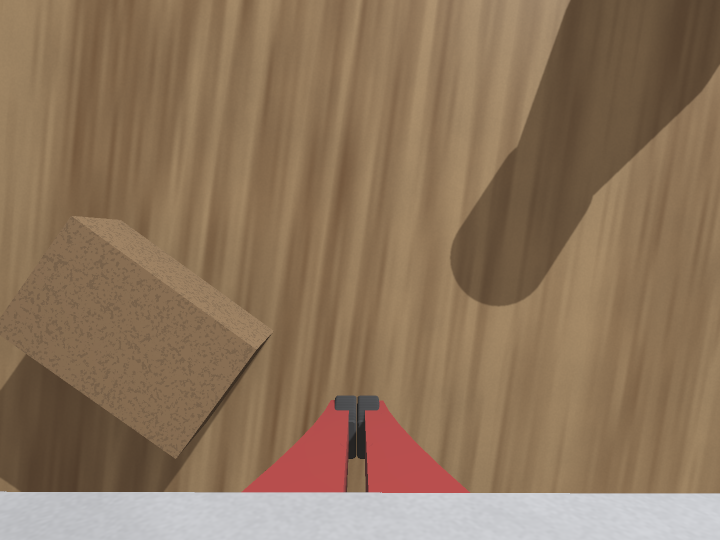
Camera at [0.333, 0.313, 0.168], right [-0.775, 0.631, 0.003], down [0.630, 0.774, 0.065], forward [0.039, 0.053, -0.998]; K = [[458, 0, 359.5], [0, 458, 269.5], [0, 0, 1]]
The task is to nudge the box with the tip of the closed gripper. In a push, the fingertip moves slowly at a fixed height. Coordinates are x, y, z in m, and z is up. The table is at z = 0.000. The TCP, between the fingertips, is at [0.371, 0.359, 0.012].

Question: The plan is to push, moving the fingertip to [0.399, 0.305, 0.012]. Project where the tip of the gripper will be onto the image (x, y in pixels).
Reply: [195, 344]

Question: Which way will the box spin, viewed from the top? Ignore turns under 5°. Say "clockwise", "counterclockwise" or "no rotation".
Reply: no rotation
